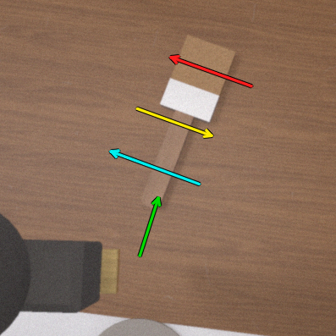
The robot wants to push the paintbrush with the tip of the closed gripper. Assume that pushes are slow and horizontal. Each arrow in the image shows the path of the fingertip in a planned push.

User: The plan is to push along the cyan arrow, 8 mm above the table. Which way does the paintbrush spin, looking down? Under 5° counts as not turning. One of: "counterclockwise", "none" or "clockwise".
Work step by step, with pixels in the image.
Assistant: The push goes from [199, 184] to [111, 151].
In the image, it goes mostly left.
The center of mass is at [187, 109].
The push's line passes below the center of mass.
Pushing left, below the center of mass, turns it clockwise.
Answer: clockwise
